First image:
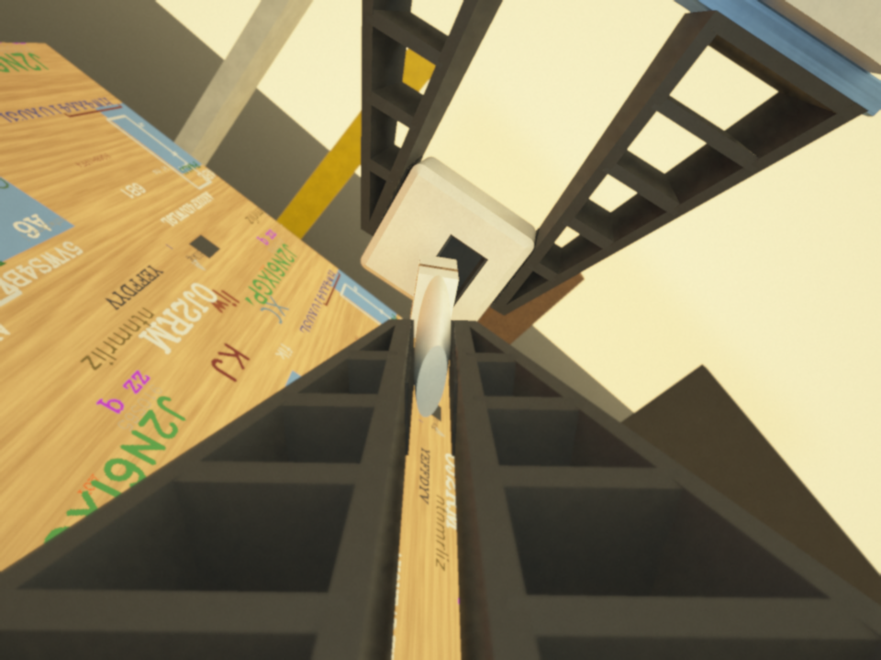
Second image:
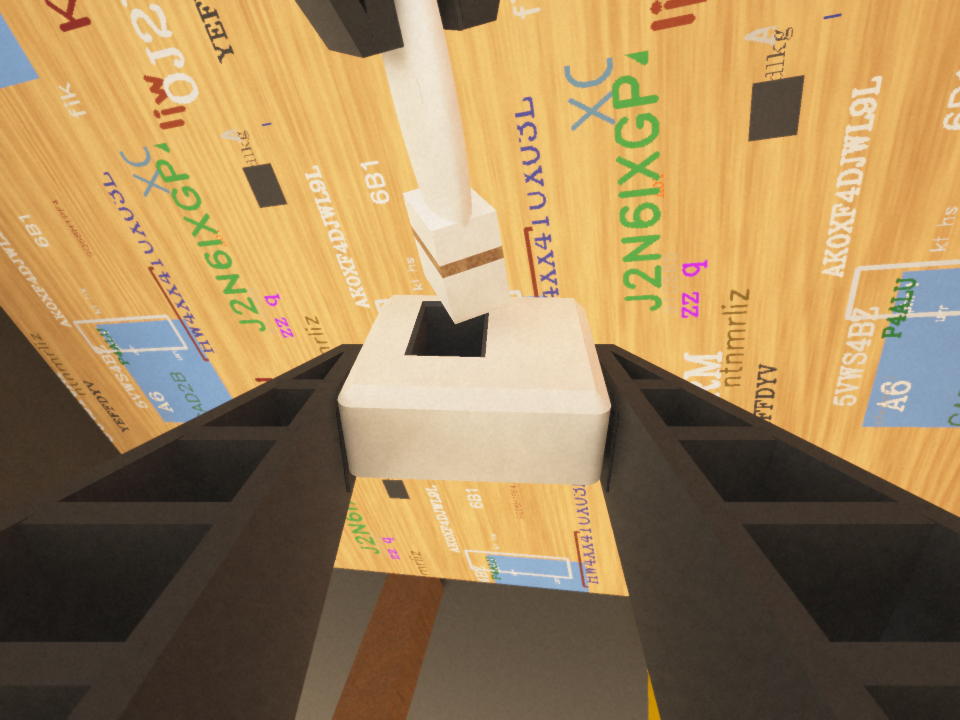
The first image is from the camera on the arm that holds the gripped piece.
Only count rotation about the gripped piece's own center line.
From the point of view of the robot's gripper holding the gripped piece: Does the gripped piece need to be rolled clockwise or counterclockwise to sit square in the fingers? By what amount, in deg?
Counterclockwise, 8°

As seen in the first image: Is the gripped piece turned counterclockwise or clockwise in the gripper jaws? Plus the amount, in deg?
Clockwise, 8°

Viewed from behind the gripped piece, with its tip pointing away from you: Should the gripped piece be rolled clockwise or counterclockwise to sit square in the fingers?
Counterclockwise

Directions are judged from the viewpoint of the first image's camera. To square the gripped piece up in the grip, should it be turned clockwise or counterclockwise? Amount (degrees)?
Counterclockwise, 8°
